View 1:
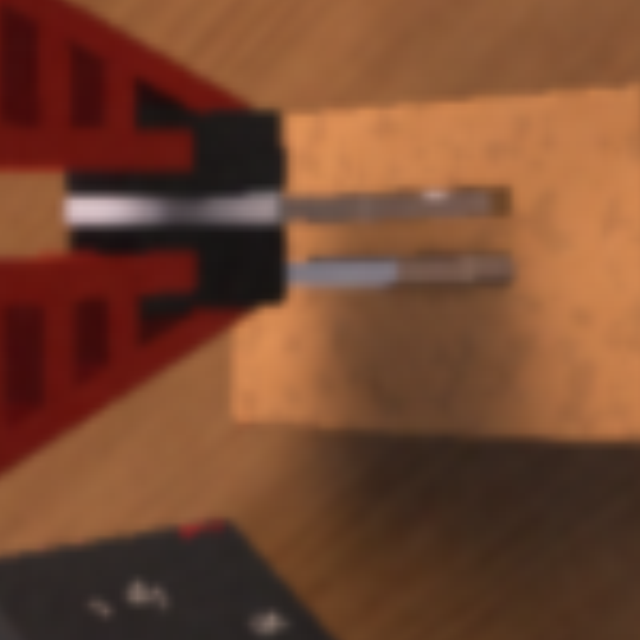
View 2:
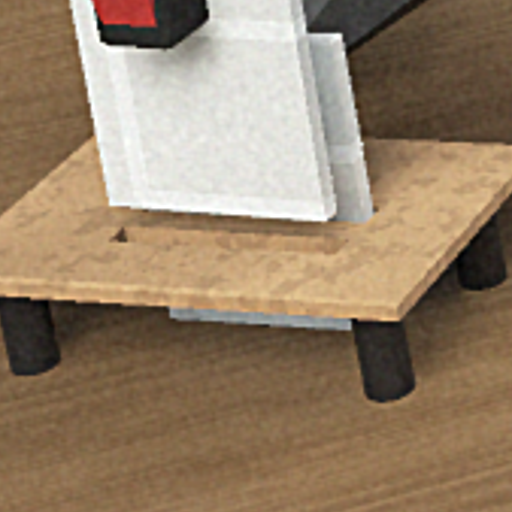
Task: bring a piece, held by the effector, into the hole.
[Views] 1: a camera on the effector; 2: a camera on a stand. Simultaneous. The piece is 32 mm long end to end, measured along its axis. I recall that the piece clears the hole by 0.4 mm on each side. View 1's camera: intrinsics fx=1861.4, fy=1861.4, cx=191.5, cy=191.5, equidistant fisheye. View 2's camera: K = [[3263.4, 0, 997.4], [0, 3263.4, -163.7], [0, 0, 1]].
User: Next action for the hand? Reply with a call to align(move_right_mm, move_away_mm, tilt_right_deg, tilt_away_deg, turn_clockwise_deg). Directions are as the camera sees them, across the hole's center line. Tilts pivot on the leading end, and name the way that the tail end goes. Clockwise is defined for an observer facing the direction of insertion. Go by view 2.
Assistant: align(0.0, 0.0, -1, -1, -2)
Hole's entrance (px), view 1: (404, 205)
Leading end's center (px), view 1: (385, 204)
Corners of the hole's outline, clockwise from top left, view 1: (305, 195), (511, 184), (512, 215), (305, 224)
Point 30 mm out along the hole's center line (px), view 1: (207, 201)
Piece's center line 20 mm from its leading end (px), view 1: (256, 208)
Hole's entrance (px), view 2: (228, 240)
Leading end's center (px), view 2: (222, 210)
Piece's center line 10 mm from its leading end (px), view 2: (205, 116)
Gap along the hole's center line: 3 mm
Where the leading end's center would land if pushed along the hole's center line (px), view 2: (228, 240)
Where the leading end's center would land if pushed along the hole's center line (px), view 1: (404, 205)
